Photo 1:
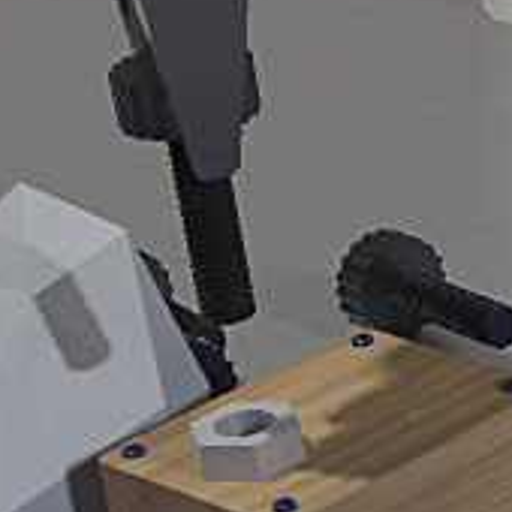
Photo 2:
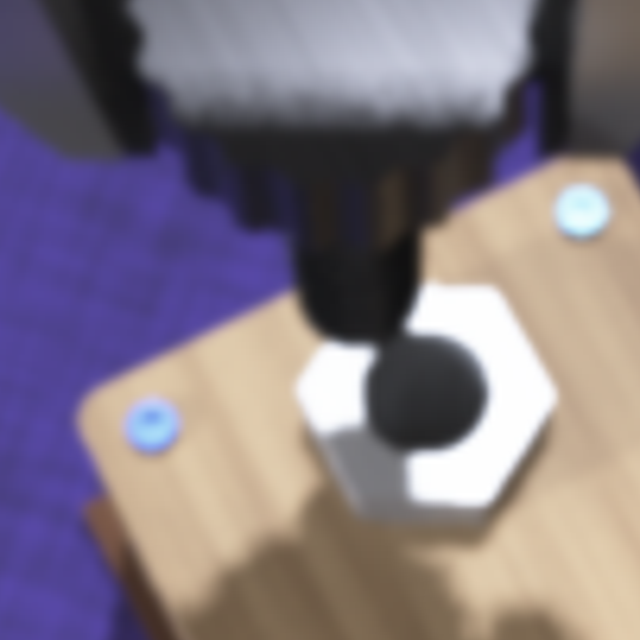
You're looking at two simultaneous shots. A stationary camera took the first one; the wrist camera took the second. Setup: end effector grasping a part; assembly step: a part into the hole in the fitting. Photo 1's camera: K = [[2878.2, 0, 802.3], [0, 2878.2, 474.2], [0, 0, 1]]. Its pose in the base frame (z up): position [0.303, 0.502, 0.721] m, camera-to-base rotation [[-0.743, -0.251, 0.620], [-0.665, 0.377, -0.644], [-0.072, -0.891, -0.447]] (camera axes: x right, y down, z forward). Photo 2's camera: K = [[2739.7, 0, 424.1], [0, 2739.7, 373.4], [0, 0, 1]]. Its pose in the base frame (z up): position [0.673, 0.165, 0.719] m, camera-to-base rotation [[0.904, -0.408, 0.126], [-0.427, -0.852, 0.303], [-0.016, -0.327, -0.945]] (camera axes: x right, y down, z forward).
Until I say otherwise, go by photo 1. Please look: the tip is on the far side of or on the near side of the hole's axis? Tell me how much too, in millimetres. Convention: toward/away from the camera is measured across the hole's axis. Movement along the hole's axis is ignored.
5 mm to the near side

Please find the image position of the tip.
(228, 315)

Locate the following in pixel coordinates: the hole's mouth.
(244, 423)

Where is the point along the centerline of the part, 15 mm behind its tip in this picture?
(213, 235)

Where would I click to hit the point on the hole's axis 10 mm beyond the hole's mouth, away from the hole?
(235, 372)

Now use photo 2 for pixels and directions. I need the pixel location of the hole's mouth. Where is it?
(425, 392)

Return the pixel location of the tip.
(359, 292)

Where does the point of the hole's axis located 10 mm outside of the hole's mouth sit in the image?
(423, 351)

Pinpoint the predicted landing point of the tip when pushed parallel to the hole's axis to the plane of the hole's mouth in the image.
(370, 391)

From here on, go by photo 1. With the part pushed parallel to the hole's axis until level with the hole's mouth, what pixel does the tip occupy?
(249, 433)
